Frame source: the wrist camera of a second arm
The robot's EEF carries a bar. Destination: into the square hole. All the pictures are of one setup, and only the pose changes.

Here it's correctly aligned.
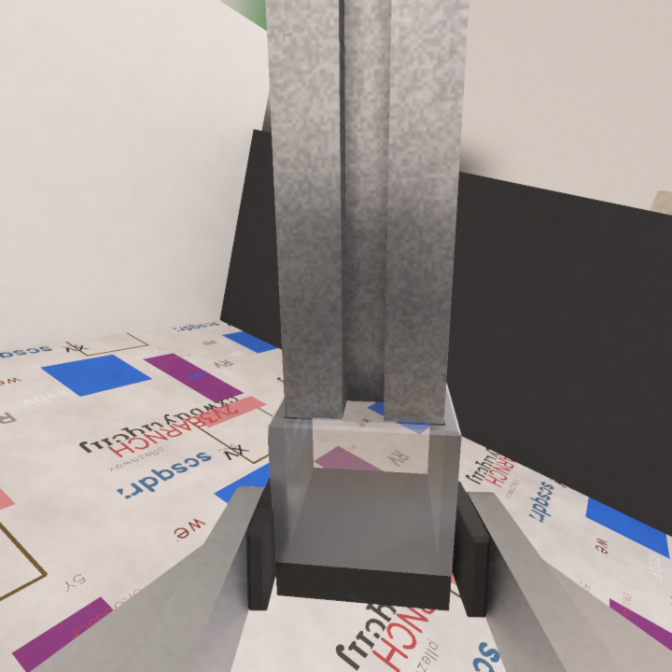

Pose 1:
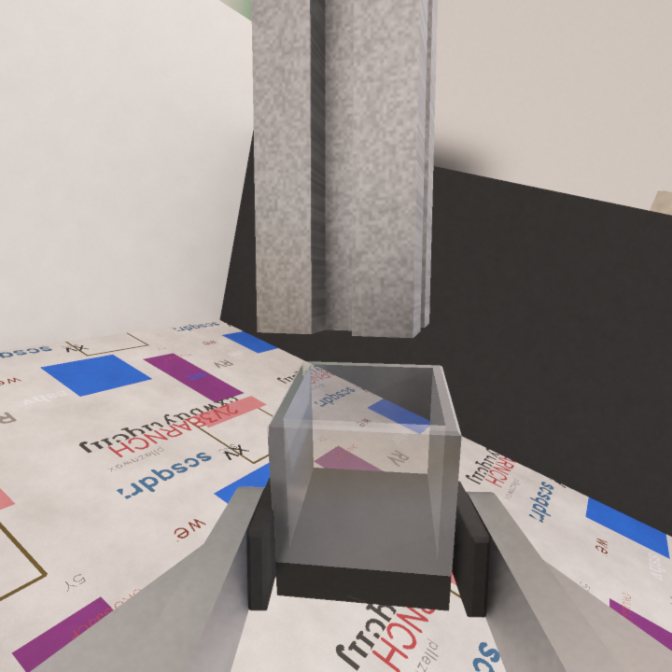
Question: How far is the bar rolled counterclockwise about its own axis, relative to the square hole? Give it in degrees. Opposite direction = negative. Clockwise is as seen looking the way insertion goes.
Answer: -10

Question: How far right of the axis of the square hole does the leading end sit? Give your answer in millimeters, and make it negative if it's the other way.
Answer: -2

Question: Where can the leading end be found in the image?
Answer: (351, 327)

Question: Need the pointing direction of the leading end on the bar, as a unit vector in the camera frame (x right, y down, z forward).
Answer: [0.00, 0.99, 0.12]

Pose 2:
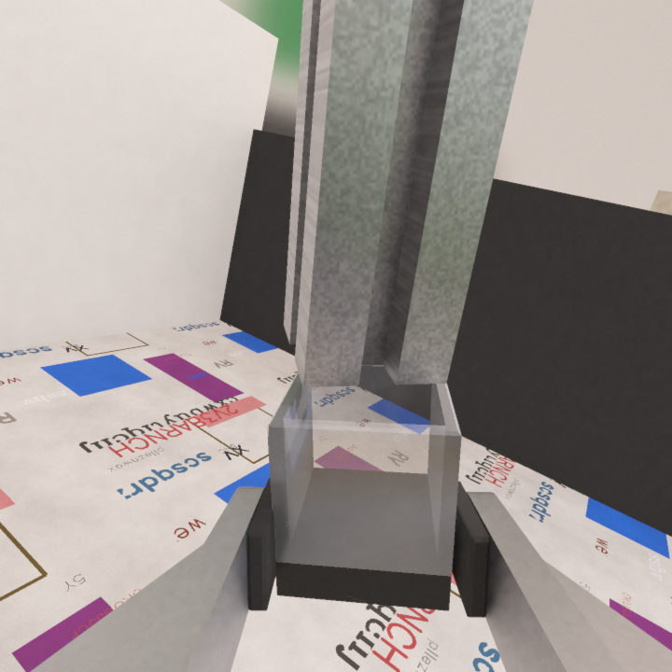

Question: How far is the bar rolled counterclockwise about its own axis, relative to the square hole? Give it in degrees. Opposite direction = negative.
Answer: 20

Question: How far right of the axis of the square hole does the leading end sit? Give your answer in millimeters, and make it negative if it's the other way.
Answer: -1

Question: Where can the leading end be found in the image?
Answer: (357, 351)

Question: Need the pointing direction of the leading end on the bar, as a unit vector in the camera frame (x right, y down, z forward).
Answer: [-0.10, 0.91, 0.41]
